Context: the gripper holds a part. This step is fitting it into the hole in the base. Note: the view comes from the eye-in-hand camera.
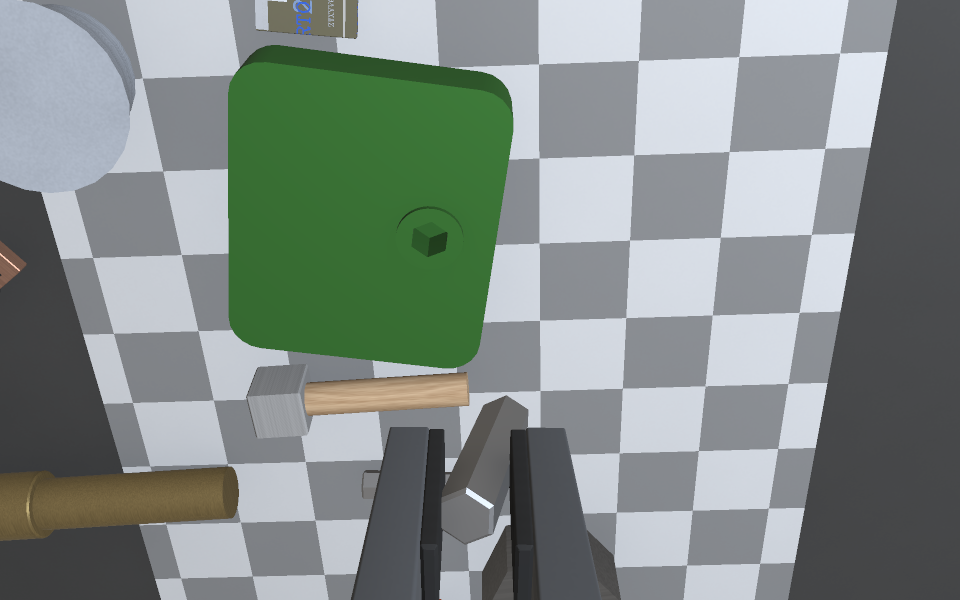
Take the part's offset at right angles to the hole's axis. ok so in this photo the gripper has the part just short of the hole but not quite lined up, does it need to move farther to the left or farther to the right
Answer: farther to the left
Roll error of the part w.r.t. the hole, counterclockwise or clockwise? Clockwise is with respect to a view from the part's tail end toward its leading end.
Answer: counterclockwise
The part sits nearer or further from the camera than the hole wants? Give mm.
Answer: Nearer, 2.6 mm.
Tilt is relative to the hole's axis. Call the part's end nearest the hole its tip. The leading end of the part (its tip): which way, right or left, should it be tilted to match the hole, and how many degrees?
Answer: Left, 12°
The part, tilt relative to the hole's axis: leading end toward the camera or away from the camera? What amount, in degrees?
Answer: away, 12°
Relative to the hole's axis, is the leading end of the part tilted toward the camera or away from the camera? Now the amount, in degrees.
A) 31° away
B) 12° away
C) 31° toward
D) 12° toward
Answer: B
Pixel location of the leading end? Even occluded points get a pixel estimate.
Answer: [506, 418]
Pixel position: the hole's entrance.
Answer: [429, 239]
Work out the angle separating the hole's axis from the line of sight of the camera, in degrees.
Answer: 26°
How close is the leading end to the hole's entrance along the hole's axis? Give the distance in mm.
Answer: 76.0 mm
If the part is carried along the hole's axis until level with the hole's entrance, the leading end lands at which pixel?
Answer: [499, 233]
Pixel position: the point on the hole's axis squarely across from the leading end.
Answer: [408, 426]
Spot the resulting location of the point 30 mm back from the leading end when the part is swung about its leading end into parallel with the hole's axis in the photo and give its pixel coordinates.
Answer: [510, 539]
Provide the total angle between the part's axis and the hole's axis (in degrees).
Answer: 17°
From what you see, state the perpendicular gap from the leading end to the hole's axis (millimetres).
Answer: 17.5 mm
